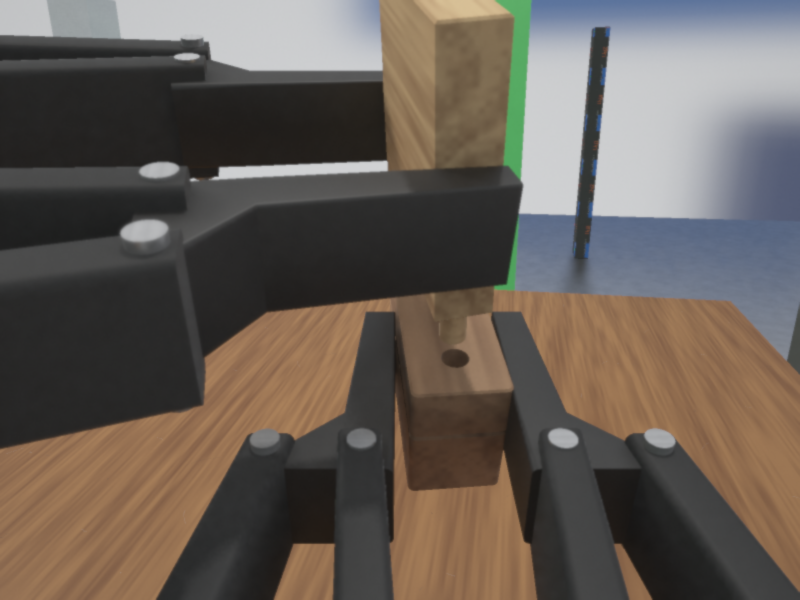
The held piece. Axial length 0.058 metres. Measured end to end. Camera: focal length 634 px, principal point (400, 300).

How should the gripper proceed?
Swing the held piece's rear end 3° right and 2° farther from the camera, pivoting on its tip. Twist it 6° clockwise, as seen from its rear end. Move the held piece 2.2 mm right. Then guide it straight in.
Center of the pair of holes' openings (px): (444, 314)
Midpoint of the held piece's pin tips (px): (434, 293)
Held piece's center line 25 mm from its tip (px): (434, 183)
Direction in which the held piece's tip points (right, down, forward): [0.03, 0.78, 0.62]
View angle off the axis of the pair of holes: 52°
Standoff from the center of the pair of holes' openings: 5.5 mm
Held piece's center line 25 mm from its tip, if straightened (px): (441, 181)
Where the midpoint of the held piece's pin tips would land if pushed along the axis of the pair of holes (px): (433, 314)
